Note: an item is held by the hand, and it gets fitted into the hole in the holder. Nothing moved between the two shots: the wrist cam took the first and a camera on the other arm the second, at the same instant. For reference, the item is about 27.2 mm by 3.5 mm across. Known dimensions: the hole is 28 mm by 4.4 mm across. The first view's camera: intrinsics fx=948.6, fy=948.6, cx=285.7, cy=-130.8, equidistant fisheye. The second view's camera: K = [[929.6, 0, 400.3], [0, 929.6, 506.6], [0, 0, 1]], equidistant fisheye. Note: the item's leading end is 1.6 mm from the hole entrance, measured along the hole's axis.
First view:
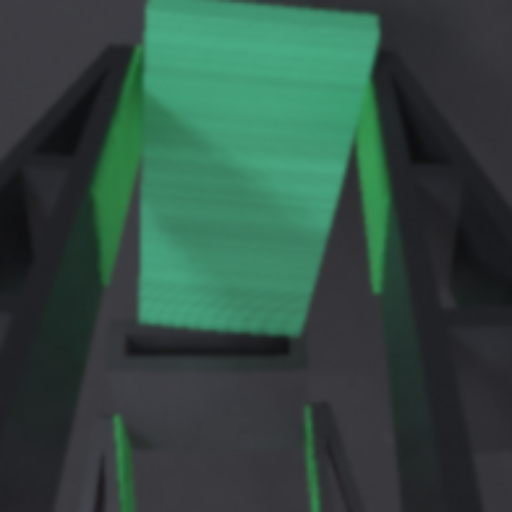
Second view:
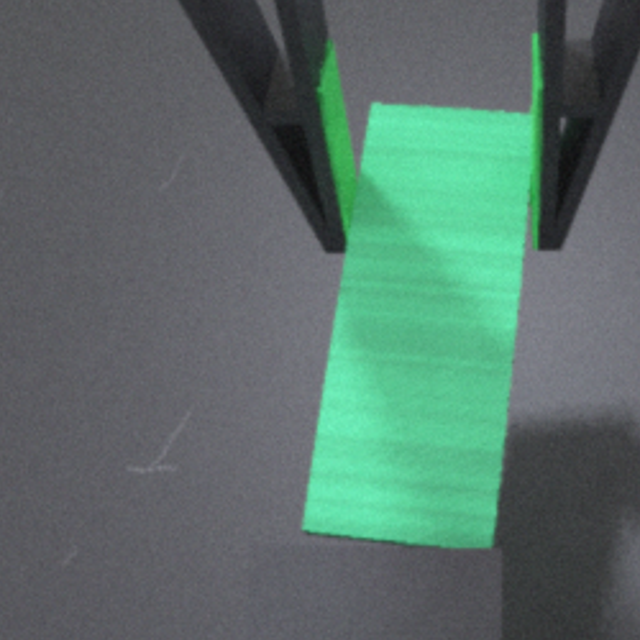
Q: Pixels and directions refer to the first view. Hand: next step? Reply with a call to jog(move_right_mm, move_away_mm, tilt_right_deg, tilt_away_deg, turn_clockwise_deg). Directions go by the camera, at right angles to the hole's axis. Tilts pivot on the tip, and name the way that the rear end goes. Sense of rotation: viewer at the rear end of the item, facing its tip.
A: jog(-2.7, -3.8, -6, 1, -3)
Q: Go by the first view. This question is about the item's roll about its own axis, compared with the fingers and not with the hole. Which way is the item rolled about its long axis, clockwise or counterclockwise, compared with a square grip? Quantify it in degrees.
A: 0°
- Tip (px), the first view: (220, 321)
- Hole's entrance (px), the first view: (206, 345)
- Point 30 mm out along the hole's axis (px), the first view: (196, 250)
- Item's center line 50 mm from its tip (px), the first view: (246, 136)
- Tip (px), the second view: (396, 543)
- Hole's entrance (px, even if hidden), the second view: (377, 550)
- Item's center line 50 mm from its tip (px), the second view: (438, 228)
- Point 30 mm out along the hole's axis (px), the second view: (383, 346)
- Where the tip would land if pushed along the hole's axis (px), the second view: (396, 554)
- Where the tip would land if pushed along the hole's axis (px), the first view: (220, 326)
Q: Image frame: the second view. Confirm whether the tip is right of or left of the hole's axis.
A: Right
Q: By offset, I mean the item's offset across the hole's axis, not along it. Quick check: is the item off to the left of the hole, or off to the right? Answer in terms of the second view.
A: It's off to the right.
